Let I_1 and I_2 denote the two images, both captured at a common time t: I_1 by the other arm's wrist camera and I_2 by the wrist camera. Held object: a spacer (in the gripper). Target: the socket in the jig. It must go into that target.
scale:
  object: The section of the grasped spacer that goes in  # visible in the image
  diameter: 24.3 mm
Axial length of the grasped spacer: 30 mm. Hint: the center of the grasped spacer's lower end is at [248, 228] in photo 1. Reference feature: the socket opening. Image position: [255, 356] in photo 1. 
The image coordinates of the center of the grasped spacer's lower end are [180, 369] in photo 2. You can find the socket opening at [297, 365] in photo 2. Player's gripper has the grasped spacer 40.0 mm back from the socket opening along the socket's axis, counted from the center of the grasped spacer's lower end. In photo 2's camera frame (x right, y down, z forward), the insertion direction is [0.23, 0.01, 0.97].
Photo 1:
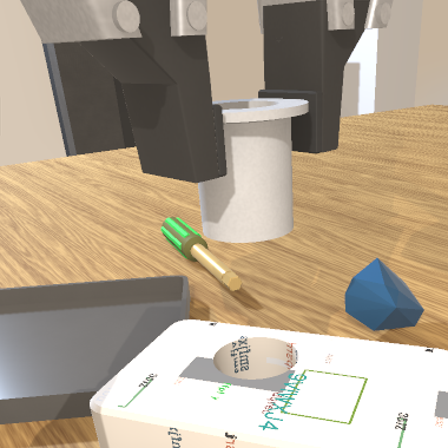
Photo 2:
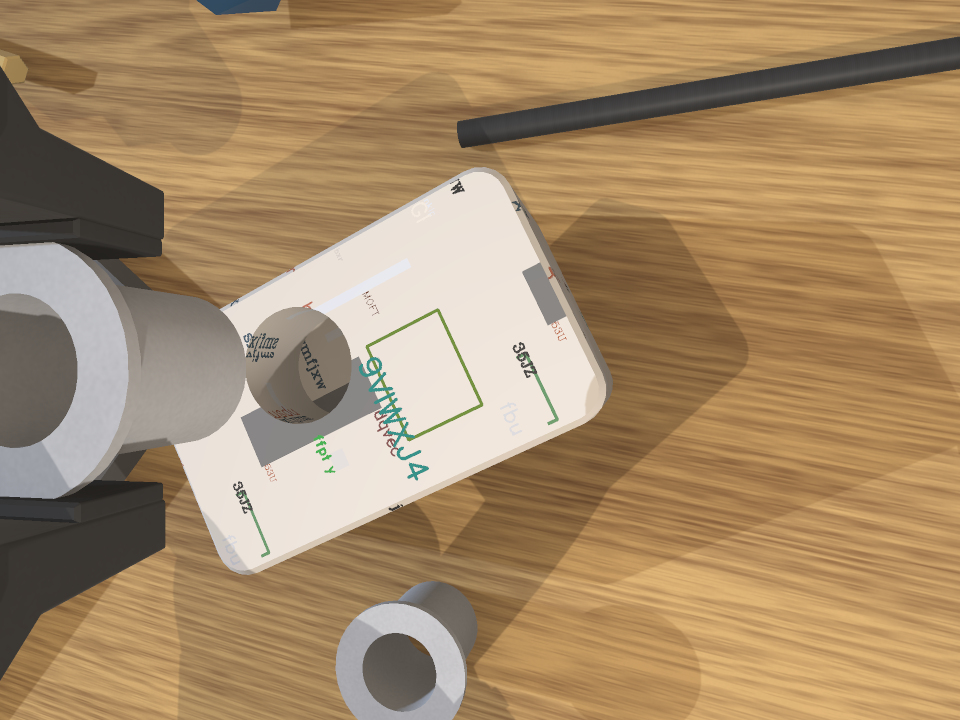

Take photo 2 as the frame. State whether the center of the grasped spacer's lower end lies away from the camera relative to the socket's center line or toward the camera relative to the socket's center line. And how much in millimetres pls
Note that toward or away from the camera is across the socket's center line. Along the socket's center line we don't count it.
0.8 mm toward
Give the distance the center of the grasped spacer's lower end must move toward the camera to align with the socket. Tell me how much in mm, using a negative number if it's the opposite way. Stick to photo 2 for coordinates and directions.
-0.8
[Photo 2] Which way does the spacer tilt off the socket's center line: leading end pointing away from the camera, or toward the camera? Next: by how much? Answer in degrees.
0°
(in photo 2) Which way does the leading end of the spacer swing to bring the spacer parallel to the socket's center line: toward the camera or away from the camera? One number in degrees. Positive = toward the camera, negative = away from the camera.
0
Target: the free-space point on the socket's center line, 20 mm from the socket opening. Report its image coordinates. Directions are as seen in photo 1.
[252, 296]
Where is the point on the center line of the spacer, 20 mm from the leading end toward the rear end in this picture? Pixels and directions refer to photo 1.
[243, 149]
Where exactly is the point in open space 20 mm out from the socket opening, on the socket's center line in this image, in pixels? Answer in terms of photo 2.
[246, 365]
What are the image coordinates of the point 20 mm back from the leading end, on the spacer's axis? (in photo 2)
[81, 369]
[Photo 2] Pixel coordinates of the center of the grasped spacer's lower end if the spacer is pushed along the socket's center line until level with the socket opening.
[300, 367]
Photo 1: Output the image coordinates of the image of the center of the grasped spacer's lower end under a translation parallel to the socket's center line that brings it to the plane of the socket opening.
[256, 358]
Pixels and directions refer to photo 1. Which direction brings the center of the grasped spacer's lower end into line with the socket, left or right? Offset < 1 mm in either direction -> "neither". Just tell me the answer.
neither
